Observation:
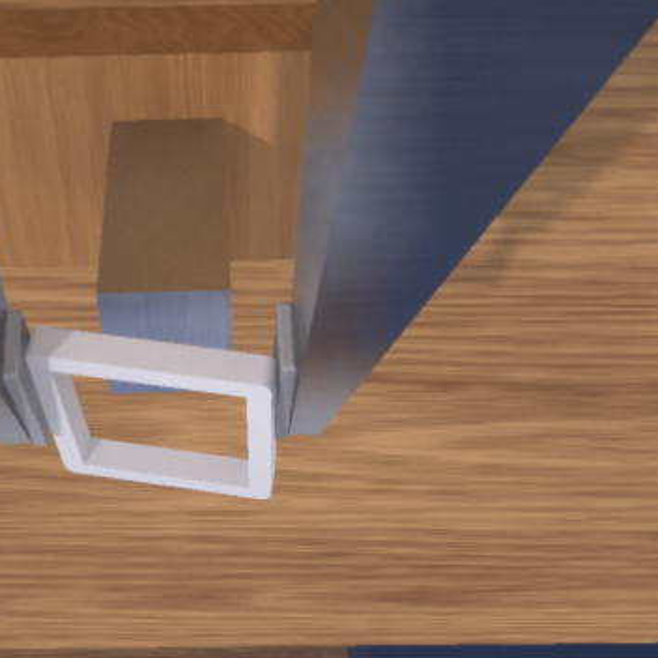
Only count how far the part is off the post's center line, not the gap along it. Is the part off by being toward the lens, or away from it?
Toward the lens, 10.2 mm.
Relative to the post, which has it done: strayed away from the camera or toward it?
toward
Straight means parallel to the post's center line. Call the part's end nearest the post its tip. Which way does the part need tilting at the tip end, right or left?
Left
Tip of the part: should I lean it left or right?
Left.
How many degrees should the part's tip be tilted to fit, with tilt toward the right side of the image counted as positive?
-11°
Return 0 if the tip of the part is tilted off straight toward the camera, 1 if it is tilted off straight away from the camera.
0
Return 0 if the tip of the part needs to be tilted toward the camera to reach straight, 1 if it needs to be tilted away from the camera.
1
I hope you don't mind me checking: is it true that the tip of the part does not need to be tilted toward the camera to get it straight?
Yes
